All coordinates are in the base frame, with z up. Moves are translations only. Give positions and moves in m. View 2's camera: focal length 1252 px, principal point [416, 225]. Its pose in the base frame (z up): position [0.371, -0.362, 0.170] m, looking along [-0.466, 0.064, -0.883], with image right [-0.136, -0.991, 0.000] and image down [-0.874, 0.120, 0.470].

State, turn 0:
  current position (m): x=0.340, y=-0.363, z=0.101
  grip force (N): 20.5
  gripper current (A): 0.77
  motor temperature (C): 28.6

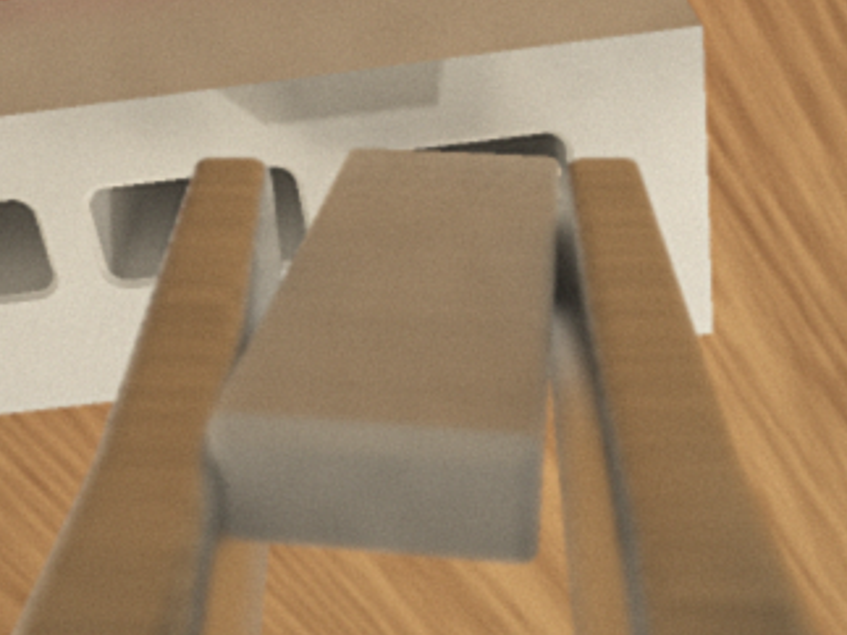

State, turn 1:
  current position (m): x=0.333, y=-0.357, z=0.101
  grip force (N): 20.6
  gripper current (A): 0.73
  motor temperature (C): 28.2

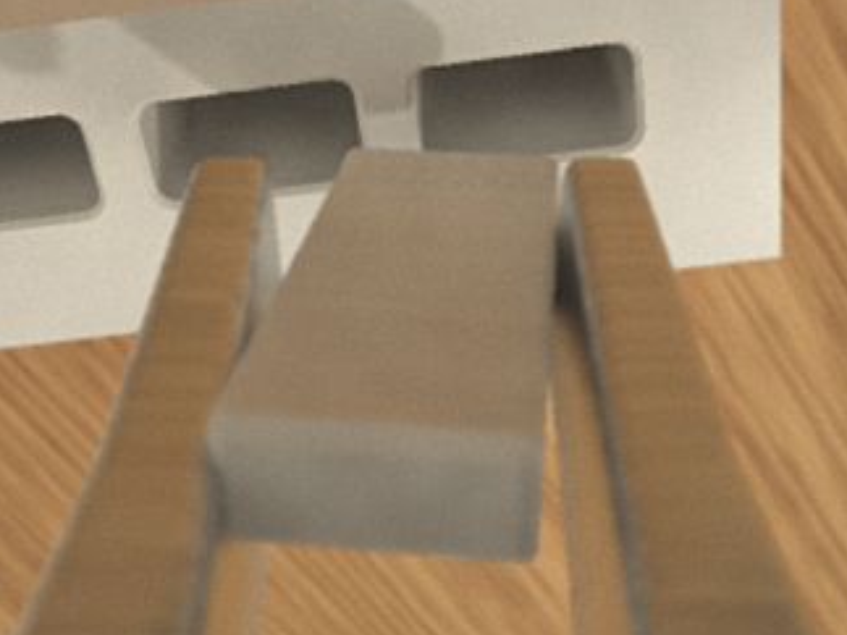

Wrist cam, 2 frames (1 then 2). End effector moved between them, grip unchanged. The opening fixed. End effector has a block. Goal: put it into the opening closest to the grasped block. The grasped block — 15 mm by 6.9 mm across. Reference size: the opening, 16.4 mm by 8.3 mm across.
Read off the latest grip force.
20.6 N
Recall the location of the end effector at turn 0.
x=0.340, y=-0.363, z=0.101
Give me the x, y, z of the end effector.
x=0.333, y=-0.357, z=0.101
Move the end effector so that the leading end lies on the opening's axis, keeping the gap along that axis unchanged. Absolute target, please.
x=0.336, y=-0.363, z=0.101
